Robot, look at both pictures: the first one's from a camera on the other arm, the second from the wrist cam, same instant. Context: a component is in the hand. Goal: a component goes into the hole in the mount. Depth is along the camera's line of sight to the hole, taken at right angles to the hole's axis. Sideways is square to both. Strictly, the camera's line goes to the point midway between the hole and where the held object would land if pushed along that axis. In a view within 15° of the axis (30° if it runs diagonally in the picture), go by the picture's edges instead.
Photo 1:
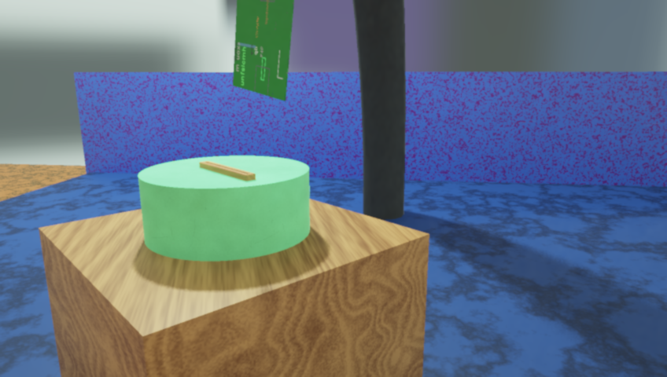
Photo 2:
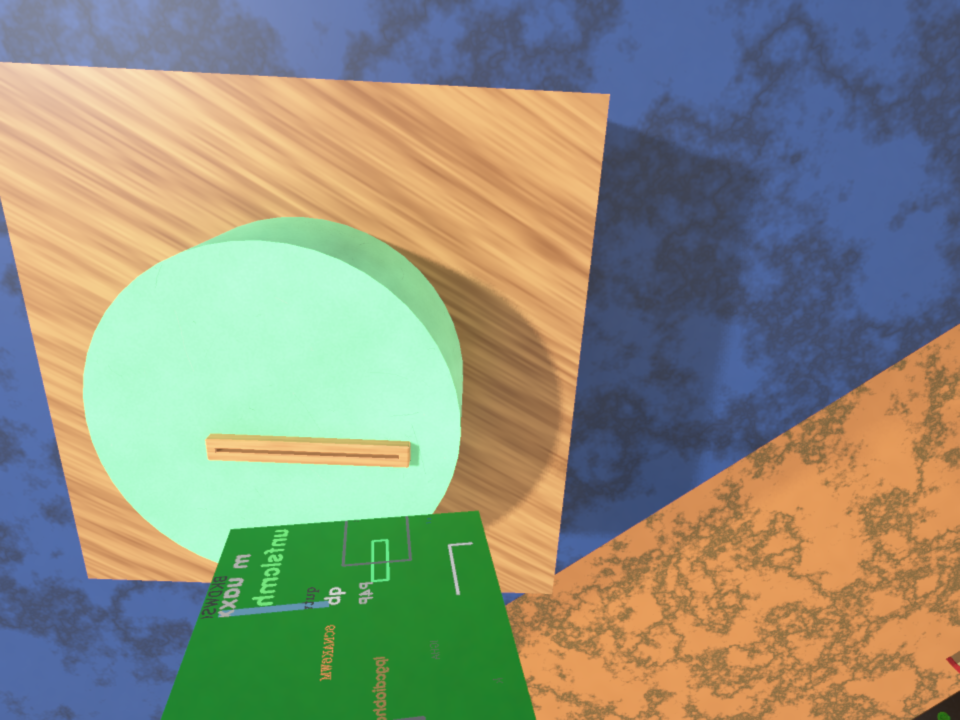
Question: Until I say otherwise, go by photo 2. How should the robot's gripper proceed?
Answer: Tilt the component's rear end 7.2° to the left and 4.4° away from the viewer, pivoting on its leading end. Move the component 18.0 mm to the left and 18.9 mm away from the viewer. Then push it straight in.
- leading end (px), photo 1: (257, 93)
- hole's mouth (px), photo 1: (225, 167)
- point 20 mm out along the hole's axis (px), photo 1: (223, 136)
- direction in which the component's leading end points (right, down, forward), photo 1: [-0.12, 0.94, 0.32]
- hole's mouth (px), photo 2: (307, 454)
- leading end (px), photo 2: (358, 520)
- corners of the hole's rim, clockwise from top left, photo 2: (219, 448), (395, 455), (395, 459), (220, 452)
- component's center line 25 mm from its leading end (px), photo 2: (354, 597)
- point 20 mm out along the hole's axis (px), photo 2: (289, 491)
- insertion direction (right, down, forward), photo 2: [-0.01, -0.37, 0.93]
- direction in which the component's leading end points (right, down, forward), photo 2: [-0.15, -0.35, 0.92]
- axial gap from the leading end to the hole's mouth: 47.9 mm
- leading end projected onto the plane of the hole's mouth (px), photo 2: (386, 423)
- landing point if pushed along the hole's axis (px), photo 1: (260, 170)

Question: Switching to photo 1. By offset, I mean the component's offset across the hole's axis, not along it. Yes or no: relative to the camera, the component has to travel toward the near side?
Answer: No

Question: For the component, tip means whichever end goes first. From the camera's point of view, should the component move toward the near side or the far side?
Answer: Toward the far side.
